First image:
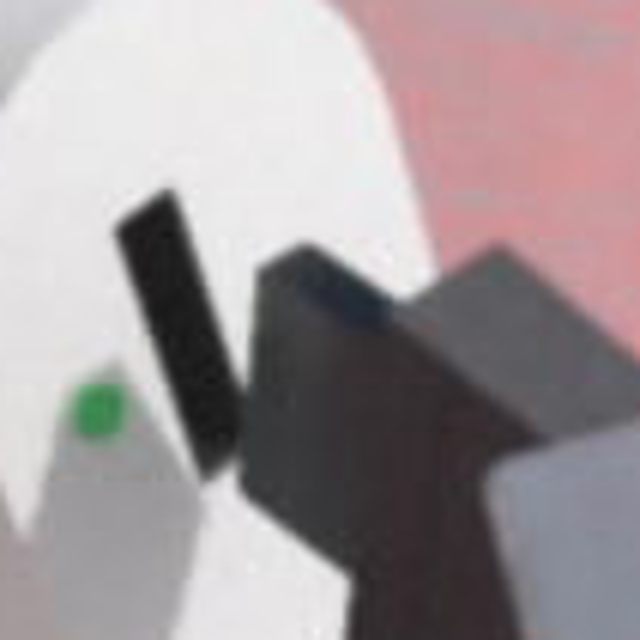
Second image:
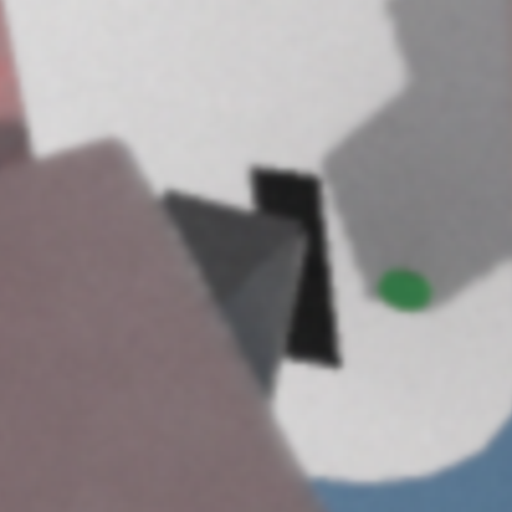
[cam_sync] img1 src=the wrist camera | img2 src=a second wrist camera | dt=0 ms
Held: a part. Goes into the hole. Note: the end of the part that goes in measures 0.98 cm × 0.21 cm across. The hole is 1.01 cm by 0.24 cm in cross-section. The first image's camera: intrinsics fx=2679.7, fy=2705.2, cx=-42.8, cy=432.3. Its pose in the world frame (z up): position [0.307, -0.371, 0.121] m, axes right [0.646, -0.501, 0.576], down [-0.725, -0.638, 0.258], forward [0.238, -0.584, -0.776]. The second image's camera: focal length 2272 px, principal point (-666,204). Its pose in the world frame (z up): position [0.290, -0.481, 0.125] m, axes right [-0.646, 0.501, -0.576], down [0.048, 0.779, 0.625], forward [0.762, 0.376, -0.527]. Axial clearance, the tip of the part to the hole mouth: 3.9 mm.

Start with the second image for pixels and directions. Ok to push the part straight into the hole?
No. Swing the part's back end 8° right and 19° away from the camera, pivoting on its tip. Twist it 8° counterclockwise, as seen from its back end. Then push it straight in.

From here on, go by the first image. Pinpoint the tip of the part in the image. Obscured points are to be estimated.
(266,367)

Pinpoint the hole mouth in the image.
(188,339)

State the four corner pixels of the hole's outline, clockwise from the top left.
(117,229), (170,190), (254,442), (205,481)

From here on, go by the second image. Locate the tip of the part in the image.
(261,332)

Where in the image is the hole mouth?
(296,269)

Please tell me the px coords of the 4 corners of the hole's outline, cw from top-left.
(253,169), (315,177), (336,365), (278,355)

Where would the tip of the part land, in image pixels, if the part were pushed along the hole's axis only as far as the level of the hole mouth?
(295,269)

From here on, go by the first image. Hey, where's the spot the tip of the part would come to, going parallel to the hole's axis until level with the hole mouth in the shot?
(188,339)

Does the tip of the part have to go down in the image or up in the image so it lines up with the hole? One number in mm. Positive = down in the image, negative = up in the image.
0.0

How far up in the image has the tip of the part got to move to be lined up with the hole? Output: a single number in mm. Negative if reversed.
0.0
